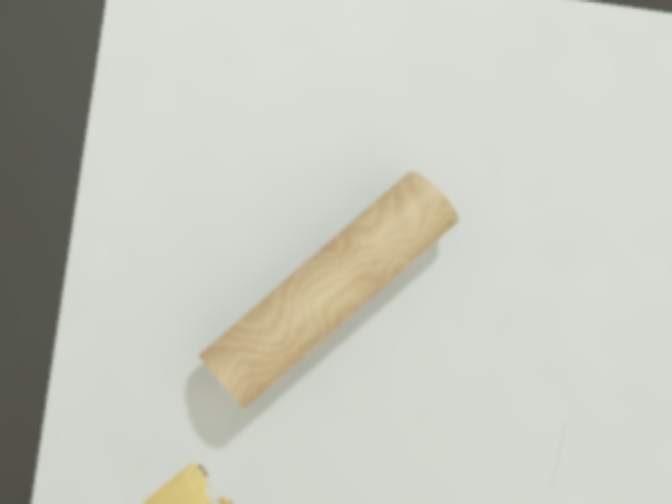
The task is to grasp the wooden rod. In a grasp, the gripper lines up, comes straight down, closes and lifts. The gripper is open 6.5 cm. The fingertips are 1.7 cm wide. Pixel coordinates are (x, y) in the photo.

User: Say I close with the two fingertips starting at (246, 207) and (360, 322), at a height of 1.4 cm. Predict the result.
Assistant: It's held firmly, and lifts cleanly.
